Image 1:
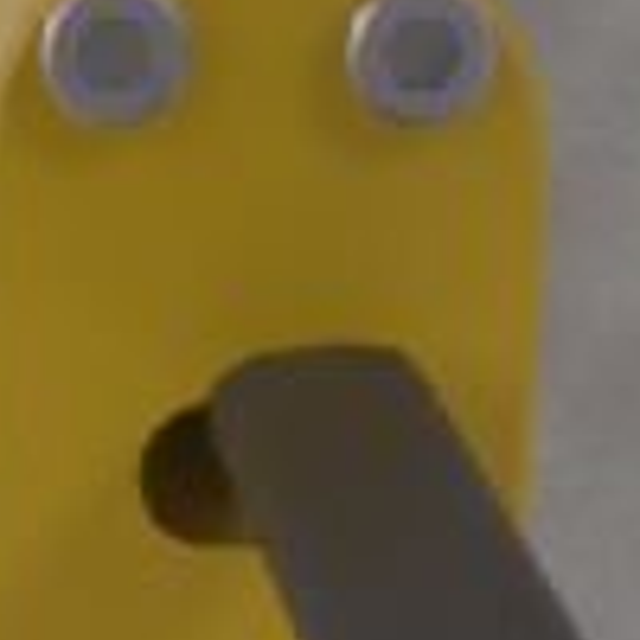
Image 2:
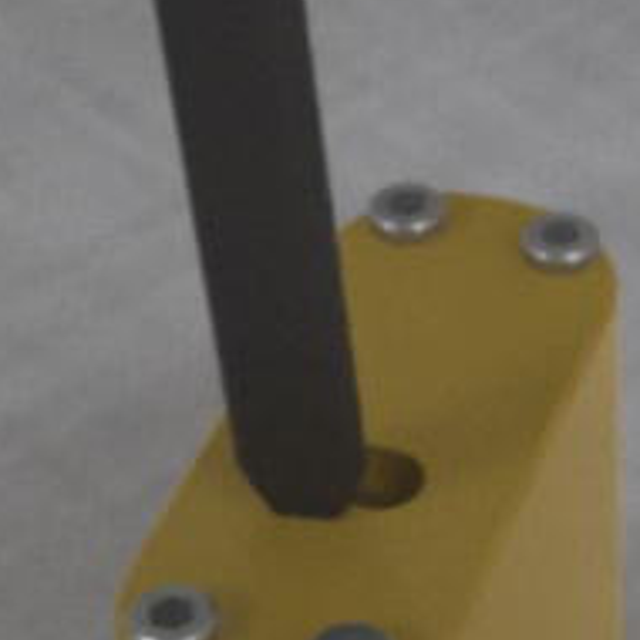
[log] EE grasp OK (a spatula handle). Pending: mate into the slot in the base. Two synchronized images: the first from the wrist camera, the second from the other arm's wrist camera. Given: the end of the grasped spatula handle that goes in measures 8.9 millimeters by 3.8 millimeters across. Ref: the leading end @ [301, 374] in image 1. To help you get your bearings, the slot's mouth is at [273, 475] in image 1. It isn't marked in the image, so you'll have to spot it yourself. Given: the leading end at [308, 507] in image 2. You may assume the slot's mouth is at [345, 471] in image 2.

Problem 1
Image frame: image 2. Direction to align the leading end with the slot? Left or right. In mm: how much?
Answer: right, 3 mm

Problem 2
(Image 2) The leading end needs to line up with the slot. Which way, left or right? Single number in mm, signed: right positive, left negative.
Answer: 3

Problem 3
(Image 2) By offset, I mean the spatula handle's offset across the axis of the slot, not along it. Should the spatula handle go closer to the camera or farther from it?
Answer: Farther

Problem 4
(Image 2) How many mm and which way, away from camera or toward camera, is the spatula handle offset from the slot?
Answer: 3 mm toward the camera.

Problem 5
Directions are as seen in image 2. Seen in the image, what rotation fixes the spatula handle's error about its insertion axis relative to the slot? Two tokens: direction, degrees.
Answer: clockwise 7

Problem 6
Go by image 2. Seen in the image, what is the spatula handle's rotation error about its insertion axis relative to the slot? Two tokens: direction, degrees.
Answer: anticlockwise 7

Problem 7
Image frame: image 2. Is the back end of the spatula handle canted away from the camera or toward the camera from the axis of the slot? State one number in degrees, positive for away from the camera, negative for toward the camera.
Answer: 3

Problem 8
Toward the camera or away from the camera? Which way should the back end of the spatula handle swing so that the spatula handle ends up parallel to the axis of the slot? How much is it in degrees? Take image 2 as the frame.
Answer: toward, 3 degrees

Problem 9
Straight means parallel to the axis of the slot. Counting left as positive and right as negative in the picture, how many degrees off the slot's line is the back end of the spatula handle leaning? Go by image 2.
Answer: 2°
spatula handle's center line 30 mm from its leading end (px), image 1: [417, 601]
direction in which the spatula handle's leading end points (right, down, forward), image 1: [-0.06, -0.44, 0.89]
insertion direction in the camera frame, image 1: [-0.01, -0.42, 0.91]
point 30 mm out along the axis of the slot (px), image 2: [308, 114]
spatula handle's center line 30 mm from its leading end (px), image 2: [250, 134]
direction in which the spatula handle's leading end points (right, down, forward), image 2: [-0.01, 0.73, 0.68]
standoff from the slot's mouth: 0 mm
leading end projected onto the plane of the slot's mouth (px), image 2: [309, 510]
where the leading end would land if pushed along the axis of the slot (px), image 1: [301, 372]

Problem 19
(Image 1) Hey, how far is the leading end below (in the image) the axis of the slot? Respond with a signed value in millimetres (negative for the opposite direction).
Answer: -4
